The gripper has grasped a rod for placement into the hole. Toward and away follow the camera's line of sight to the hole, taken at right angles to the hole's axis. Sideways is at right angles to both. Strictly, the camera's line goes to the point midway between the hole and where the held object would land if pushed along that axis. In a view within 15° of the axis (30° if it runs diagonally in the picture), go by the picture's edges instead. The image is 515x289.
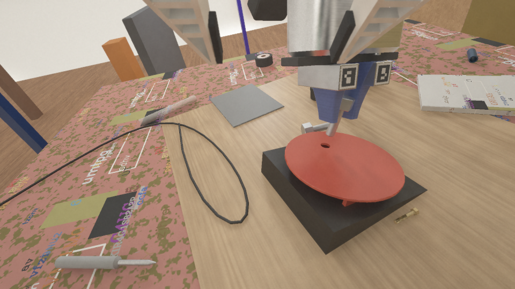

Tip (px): (329, 135)
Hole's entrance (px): (325, 145)
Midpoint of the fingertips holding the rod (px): (337, 119)
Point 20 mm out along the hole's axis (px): (330, 125)
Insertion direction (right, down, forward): [-0.05, 0.84, 0.55]
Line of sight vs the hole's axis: 60°
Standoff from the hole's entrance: 10.2 mm
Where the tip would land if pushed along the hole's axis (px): (327, 145)
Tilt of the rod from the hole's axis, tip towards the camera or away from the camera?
Towards
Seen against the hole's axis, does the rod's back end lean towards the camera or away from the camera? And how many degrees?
7° away
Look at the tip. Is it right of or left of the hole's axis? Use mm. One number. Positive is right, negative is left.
1.3
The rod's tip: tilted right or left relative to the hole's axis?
Left
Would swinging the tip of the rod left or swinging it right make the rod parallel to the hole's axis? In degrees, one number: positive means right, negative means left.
7
